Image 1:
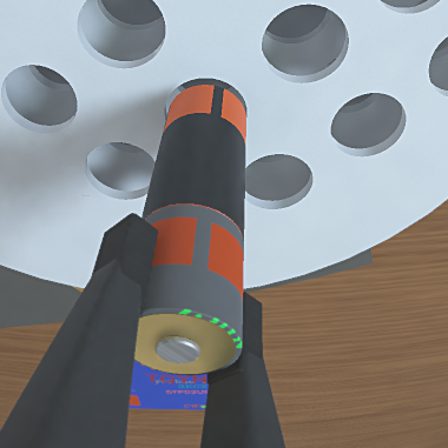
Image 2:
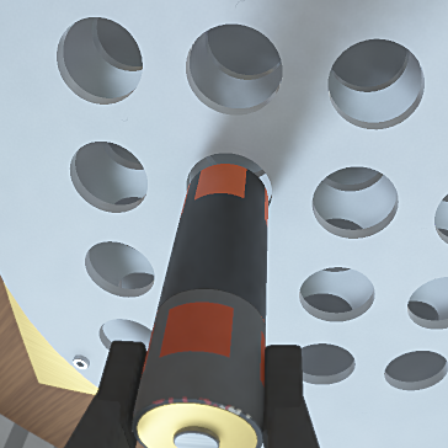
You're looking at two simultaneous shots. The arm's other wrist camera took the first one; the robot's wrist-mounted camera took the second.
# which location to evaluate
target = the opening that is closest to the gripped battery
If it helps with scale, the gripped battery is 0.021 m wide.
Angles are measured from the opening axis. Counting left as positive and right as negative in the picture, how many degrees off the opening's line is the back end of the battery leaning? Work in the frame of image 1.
4°

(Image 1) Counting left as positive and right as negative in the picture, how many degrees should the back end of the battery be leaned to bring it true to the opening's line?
-4°

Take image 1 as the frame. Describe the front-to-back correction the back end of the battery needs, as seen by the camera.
Leaning away from the camera
